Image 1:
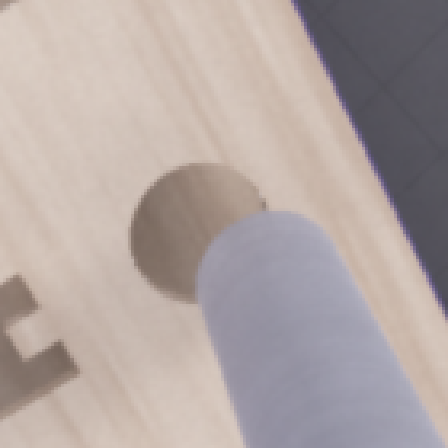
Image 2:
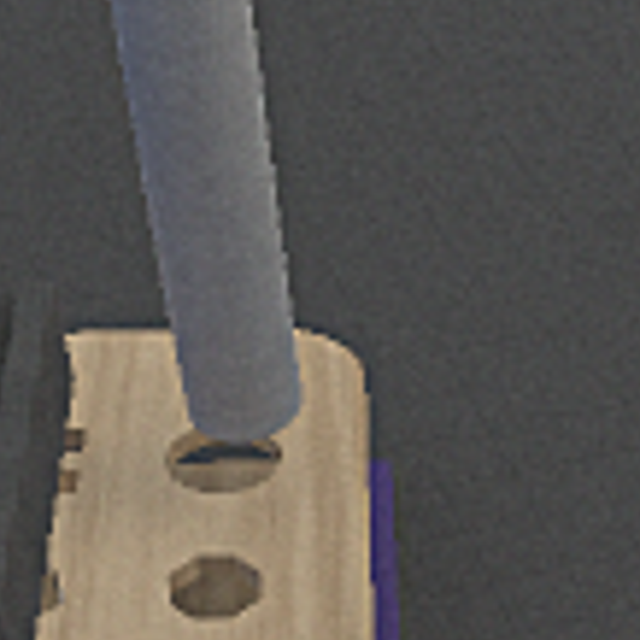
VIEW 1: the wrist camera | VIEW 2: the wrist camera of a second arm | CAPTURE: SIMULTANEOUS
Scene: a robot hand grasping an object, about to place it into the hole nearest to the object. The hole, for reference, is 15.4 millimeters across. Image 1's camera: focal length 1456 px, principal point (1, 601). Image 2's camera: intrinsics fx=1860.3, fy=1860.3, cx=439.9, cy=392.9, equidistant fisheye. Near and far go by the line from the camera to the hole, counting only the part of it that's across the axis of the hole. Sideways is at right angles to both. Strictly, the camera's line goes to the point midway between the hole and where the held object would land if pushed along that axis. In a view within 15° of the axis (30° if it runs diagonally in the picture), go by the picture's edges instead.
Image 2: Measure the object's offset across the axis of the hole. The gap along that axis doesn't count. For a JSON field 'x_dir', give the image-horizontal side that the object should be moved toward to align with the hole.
left
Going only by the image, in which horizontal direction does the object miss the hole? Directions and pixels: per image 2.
Rightward
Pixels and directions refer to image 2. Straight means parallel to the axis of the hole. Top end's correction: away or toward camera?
away
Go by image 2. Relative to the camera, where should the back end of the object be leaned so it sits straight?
Away from the camera
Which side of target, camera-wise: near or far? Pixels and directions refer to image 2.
Near.
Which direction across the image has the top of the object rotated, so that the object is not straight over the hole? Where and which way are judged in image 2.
Left
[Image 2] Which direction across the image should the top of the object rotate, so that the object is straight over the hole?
Right
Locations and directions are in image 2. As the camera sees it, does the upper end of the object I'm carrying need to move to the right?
Yes
